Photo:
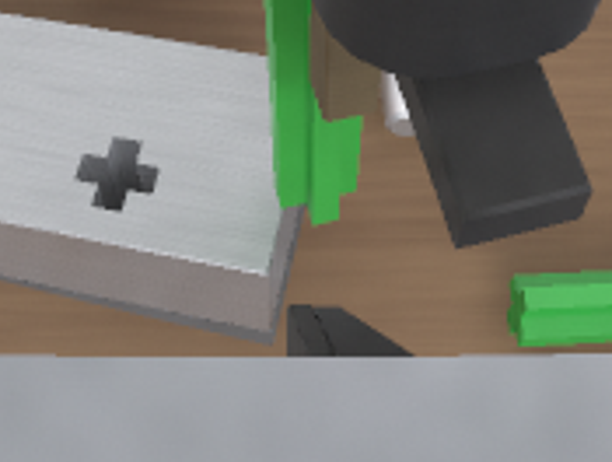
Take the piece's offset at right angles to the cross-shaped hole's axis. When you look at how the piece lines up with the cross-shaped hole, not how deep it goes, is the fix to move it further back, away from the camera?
Yes
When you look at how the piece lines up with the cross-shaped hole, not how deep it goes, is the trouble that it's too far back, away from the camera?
No
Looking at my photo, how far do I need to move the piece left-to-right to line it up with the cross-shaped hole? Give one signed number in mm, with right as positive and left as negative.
-34.5 mm
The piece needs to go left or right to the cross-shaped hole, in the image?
Left
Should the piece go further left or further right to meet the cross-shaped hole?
left
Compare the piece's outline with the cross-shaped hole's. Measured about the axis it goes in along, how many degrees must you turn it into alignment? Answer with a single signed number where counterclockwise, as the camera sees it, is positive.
-26 degrees
